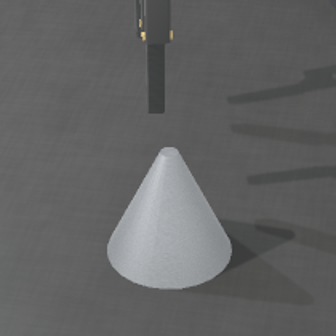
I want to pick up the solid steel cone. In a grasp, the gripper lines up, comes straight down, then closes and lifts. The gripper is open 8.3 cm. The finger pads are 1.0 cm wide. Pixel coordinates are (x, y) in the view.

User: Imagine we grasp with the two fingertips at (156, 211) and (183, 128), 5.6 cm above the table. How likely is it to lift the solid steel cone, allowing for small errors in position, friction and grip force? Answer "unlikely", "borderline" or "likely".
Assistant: borderline
